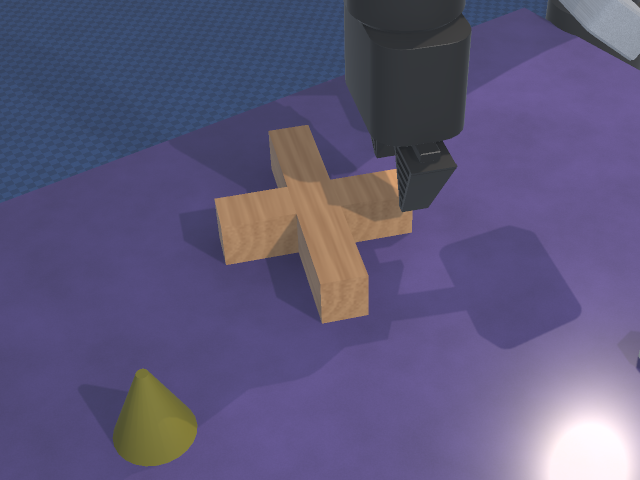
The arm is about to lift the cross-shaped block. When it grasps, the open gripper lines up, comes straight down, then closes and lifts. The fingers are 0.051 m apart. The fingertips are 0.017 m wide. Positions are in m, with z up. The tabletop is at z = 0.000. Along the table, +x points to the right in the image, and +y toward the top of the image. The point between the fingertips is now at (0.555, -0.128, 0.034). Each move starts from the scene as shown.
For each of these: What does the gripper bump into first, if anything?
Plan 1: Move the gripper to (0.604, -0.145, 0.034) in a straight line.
Nothing
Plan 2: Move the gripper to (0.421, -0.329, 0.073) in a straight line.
Nothing
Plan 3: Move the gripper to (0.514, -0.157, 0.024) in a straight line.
The cross-shaped block
